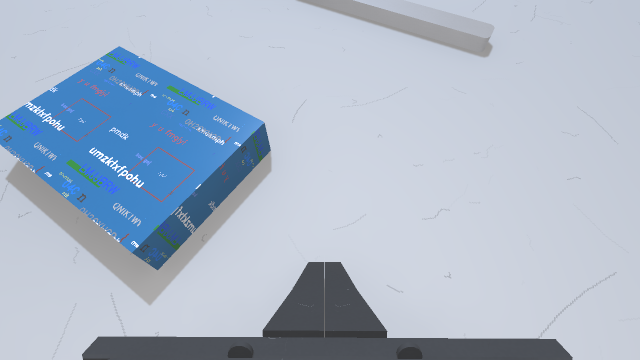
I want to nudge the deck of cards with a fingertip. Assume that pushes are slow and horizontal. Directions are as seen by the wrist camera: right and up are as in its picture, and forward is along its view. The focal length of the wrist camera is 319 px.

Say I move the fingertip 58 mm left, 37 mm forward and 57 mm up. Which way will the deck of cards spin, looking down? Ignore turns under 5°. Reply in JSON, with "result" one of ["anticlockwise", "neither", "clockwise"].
{"result": "anticlockwise"}
